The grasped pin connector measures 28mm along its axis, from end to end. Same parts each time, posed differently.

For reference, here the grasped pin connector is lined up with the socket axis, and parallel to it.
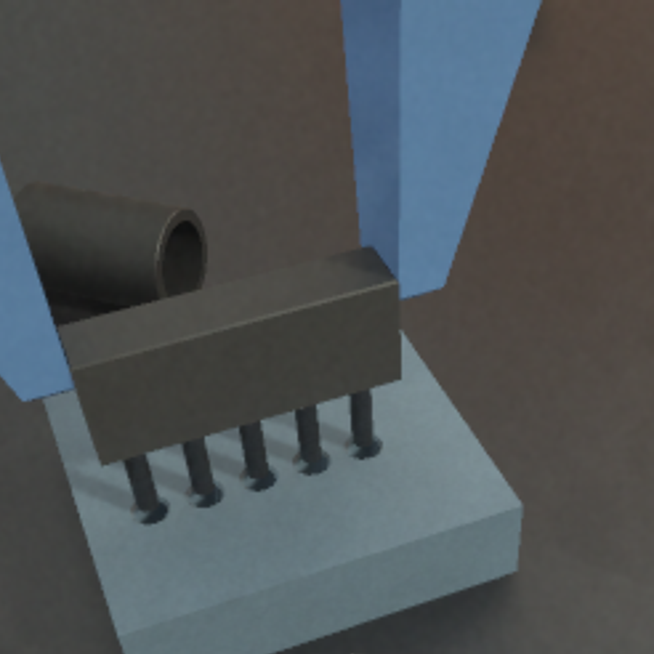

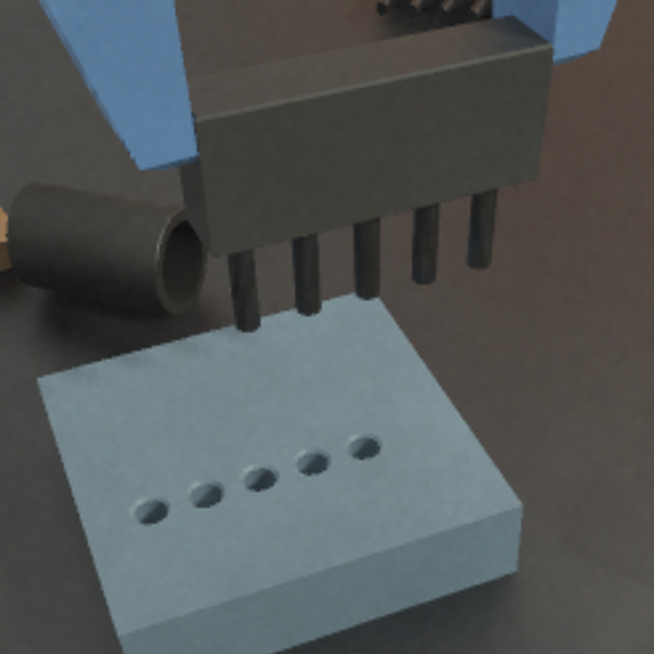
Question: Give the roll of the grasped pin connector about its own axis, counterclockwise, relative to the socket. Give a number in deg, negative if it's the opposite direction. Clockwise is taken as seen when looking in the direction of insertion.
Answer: 3
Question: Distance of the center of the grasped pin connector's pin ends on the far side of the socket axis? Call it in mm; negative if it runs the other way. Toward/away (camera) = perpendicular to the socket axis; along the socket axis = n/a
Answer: 3.7

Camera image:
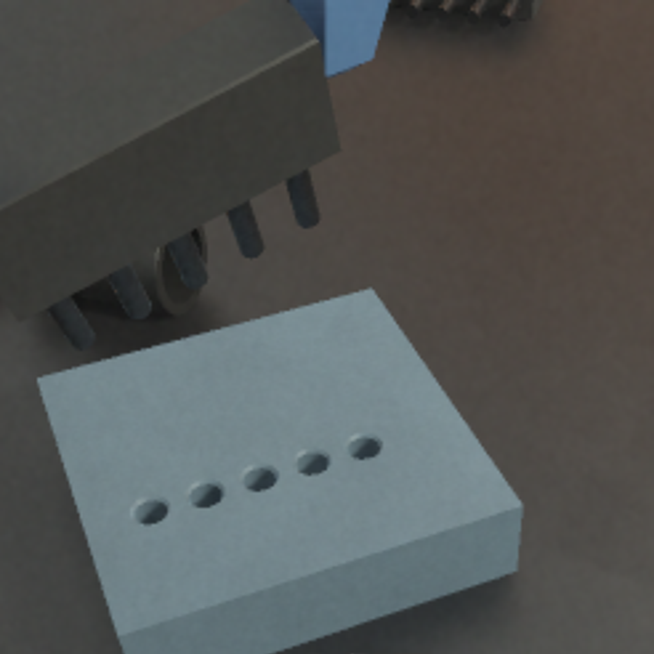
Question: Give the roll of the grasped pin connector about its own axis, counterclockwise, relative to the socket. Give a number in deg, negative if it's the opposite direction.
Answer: 5
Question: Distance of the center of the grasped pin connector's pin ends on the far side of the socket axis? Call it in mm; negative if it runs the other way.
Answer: 6.6

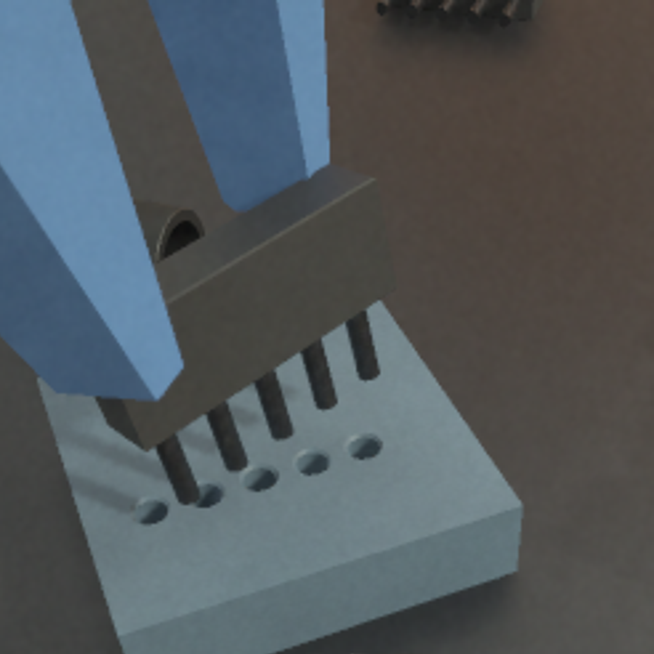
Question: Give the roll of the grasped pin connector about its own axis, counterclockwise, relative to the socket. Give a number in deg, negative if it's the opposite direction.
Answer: 20

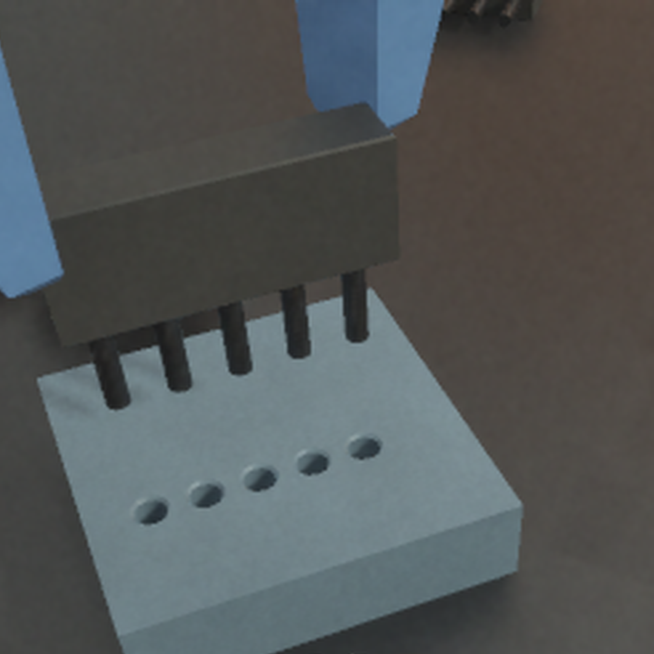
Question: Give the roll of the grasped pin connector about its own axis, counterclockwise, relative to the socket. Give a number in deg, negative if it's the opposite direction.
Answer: 0
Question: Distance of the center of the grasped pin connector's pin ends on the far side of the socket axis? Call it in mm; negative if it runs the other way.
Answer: -0.1

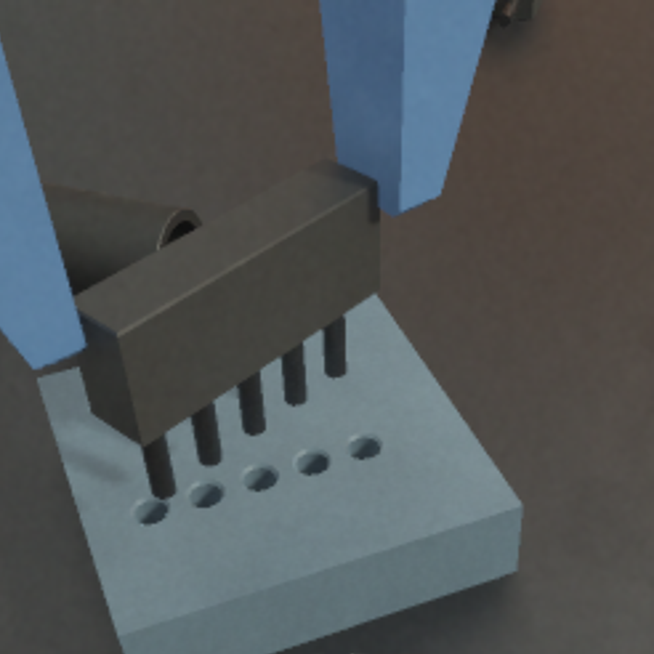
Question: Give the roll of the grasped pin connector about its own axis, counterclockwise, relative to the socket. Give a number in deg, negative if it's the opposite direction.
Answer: 27
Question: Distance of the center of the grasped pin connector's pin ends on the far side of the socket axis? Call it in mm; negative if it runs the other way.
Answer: -2.1

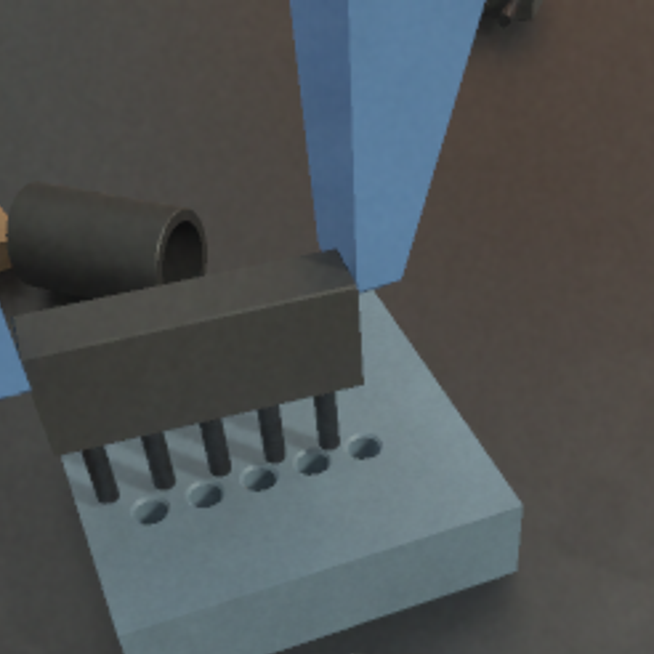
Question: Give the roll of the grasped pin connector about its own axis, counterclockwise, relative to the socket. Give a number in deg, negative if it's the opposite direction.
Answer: -4
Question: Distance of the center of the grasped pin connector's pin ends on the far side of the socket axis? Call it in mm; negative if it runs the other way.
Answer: 1.2
